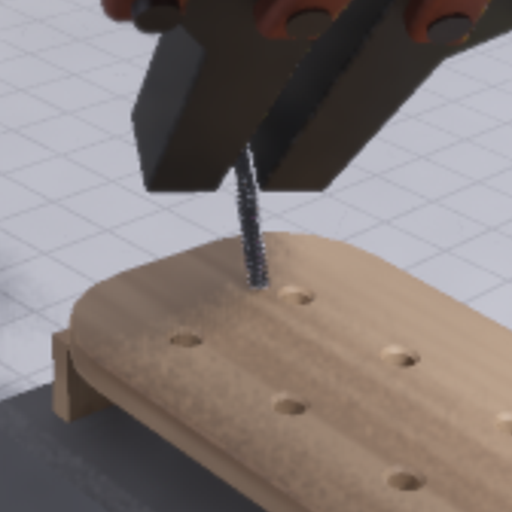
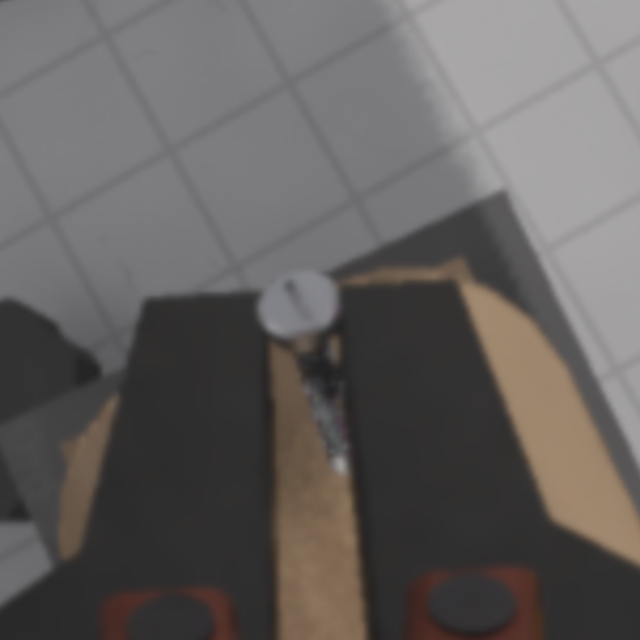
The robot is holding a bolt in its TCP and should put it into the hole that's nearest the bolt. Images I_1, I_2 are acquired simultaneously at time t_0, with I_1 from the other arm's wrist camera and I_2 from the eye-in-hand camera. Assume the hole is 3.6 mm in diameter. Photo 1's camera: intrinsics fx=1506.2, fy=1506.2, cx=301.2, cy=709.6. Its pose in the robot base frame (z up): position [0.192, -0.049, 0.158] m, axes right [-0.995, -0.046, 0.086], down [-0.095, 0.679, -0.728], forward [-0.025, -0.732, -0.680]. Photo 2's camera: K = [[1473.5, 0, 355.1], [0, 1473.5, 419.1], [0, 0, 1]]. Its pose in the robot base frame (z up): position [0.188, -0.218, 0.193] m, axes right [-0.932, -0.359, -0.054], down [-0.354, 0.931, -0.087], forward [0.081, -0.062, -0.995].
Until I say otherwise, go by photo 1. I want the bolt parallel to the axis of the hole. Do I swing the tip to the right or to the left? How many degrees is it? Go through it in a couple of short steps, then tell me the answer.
Tip at (259, 288)
10 mm back along its center line: (247, 204)
If it were straight, that would be at (265, 212)
The difference has a component of 18.3 px to the left
At about 8.26 px/mm, that's 18.3 / 8.26 = 2.2 mm
Its upper end leans asin(2.2 / 10) = 13° that way, so its tip points to the right
=> 13° left

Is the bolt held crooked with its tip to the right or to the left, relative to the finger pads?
Right

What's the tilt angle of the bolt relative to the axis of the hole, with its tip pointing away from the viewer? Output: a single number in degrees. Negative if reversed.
-21

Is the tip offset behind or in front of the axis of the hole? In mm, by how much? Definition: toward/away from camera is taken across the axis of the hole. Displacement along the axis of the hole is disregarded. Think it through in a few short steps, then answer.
Tip at (259, 288), hole at (296, 295)
Gap along the axis ≈ 0.7 mm
Pushed straight in, it lands at (259, 293)
Its miss has a component of 1.9 px toward the viewer
Scale that way ≈ 3.84 px/mm
Offset = 1.9 / 3.84 = 0.5 mm
=> 0.5 mm in front

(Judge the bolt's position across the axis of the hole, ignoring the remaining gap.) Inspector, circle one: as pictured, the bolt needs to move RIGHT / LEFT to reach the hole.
Right

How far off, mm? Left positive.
4.7 mm

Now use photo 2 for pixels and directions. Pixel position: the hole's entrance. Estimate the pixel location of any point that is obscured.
(399, 472)

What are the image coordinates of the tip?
(345, 458)

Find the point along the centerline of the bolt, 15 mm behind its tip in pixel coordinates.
(317, 367)

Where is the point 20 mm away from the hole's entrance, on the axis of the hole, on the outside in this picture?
(393, 458)

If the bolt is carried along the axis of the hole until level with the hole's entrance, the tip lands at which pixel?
(346, 459)

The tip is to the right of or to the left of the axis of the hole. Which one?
Left

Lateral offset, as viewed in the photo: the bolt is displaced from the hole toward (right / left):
Left
